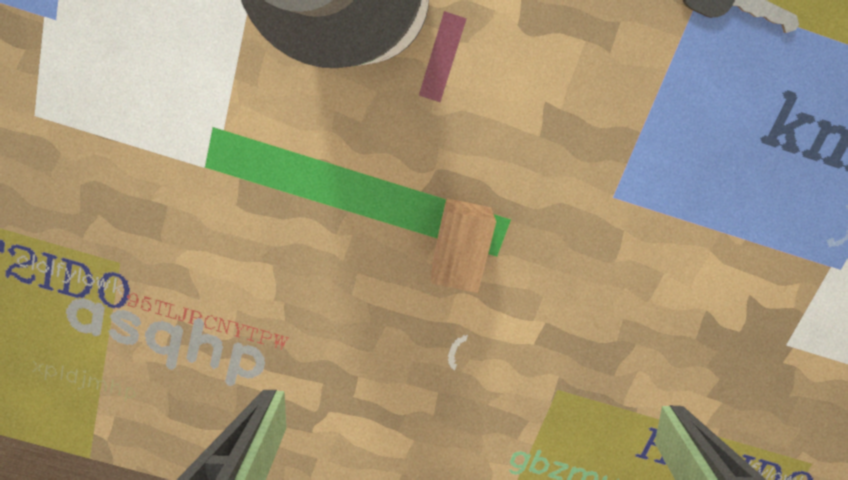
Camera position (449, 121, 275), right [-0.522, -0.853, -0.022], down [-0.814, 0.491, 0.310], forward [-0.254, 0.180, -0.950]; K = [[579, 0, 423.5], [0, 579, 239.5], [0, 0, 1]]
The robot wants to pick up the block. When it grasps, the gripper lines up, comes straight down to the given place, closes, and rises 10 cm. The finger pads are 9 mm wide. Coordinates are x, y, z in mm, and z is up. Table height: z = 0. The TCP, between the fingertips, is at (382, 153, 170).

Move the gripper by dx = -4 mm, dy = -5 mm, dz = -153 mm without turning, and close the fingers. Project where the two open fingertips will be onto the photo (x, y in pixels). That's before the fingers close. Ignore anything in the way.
(381, 216) and (551, 222)

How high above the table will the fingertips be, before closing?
17 mm

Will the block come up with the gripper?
Yes.

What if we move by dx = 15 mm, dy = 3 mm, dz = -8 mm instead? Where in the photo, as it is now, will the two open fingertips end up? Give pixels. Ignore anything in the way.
(243, 341) and (601, 355)

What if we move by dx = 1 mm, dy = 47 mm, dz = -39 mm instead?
(185, 398) and (456, 409)

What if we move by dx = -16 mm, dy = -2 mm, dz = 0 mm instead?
(335, 457) and (697, 472)

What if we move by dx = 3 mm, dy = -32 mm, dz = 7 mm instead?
(404, 346) and (819, 362)

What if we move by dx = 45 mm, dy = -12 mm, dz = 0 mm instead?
(198, 206) and (615, 221)

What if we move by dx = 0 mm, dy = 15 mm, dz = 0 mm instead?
(230, 439) and (593, 454)

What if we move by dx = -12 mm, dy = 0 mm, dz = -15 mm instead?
(331, 406) and (656, 419)
